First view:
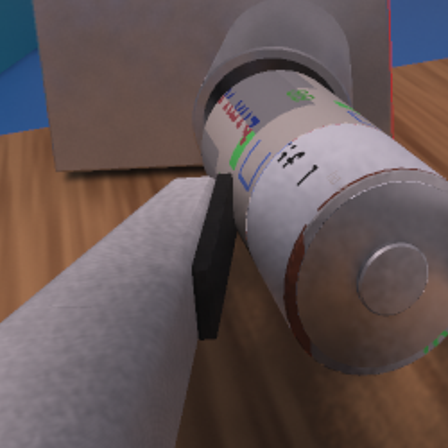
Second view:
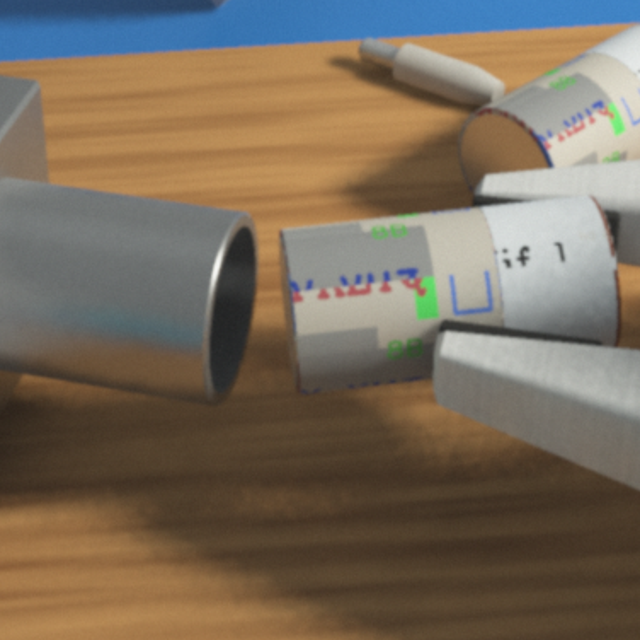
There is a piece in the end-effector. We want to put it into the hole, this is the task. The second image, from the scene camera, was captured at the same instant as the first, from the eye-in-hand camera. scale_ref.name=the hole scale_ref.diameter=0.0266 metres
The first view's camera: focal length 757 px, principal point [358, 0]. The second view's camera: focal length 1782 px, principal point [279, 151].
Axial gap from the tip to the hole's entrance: 8.6 mm

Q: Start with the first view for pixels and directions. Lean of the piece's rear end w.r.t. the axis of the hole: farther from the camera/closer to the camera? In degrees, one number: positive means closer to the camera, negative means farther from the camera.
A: +8
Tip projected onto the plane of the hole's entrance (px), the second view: [234, 303]
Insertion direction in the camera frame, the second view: [-0.97, -0.13, 0.22]
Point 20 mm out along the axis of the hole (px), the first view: [263, 172]
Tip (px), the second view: [287, 311]

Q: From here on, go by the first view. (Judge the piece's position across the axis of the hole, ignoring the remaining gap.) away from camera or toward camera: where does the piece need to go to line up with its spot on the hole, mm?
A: away from camera, 0.8 mm

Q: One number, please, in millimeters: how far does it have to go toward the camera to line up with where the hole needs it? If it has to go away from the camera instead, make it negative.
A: -0.8 mm
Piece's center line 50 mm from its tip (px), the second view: [601, 276]
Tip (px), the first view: [273, 140]

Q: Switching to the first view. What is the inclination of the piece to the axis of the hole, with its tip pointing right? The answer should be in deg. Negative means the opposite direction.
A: -19
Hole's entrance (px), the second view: [233, 309]
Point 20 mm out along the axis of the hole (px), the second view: [357, 328]
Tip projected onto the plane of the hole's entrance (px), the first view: [277, 121]
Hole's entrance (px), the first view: [273, 124]

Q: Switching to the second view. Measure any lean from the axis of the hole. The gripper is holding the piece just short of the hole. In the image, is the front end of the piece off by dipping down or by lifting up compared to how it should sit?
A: down

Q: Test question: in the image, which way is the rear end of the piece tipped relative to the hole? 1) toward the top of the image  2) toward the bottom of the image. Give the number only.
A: 1

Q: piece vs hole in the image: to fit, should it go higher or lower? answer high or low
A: low

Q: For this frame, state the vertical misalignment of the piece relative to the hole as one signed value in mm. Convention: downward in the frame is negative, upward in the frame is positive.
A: +0.9 mm
